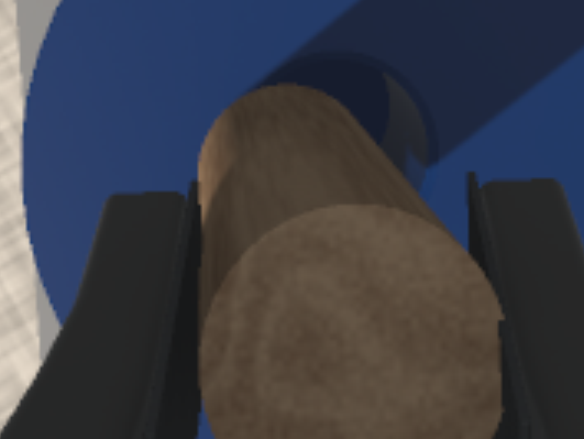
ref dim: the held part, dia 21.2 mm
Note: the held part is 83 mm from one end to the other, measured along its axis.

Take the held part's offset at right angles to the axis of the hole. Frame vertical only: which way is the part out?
Toward the bottom
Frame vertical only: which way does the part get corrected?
Toward the top
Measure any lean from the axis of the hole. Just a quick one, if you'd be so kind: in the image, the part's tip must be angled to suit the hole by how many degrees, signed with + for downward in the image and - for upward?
-2°
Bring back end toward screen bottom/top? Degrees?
Toward screen bottom, 2°
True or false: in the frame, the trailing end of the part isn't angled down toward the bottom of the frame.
True
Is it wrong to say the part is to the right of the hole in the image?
Yes
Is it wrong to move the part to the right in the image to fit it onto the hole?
No
